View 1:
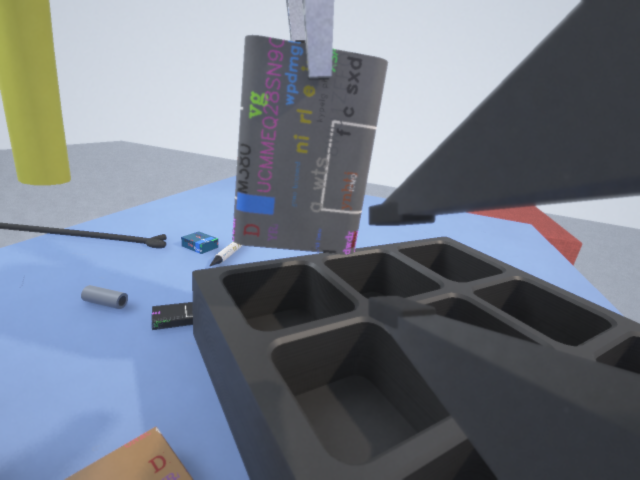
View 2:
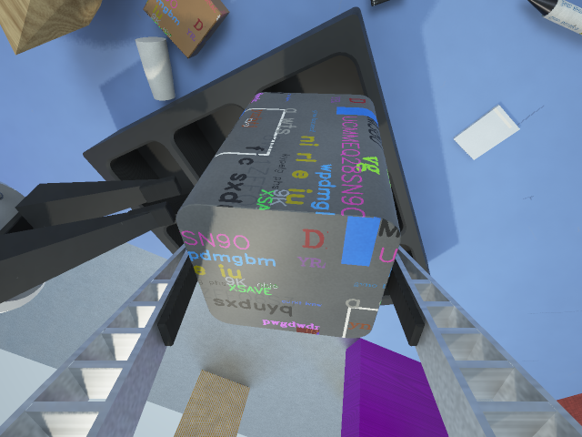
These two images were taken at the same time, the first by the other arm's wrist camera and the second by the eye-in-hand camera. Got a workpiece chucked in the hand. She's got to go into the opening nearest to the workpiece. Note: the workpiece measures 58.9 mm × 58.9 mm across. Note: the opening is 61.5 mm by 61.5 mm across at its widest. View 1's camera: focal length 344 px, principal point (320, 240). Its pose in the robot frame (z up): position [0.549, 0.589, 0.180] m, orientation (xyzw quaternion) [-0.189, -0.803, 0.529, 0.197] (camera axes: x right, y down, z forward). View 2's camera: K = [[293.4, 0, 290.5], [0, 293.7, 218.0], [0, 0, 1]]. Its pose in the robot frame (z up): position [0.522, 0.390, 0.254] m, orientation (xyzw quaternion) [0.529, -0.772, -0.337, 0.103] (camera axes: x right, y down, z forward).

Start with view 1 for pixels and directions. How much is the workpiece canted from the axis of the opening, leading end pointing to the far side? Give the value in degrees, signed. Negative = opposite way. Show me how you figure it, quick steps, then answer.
If it were straight, the workpiece would be seen about 70° from end-on
It's seen about 73° from end-on
Its rear end leans 73 - 70 = 3° to the far side, so its leading end points to the near side
Answer: -3
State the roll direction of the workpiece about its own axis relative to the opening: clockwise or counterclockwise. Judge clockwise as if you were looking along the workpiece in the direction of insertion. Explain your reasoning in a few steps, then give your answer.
Across its leading end, its midline runs from (236, 226) to (345, 236)
Matched to the opening, that would run from (239, 233) to (337, 229)
So it's rolled about 24° clockwise
Answer: clockwise
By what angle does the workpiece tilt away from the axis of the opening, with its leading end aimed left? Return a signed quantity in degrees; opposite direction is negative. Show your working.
Leading end at (292, 231)
50 mm back along its center line: (304, 135)
If it were straight, that would be at (301, 135)
The difference has a component of 2.3 px right
At about 2.05 px/mm, that's 2.3 / 2.05 = 1.1 mm
Its rear end leans asin(1.1 / 50) = 1° that way, so its leading end points left
Answer: 1
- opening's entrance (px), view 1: (287, 289)
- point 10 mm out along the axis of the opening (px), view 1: (288, 273)
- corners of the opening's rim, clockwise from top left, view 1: (218, 273), (308, 260), (362, 306), (256, 332)
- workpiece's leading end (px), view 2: (309, 151)
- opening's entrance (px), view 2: (317, 125)
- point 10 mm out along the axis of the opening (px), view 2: (315, 131)
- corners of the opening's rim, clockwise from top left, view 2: (251, 96), (350, 50), (381, 153), (293, 179)
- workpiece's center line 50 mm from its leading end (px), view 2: (298, 213)
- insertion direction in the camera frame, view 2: [0.20, -0.63, 0.75]
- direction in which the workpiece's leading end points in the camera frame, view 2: [0.13, -0.66, 0.74]
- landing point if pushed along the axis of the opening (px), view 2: (318, 125)
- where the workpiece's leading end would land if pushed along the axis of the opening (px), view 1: (287, 288)
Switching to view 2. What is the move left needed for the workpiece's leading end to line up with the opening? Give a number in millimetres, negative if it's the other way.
0.5
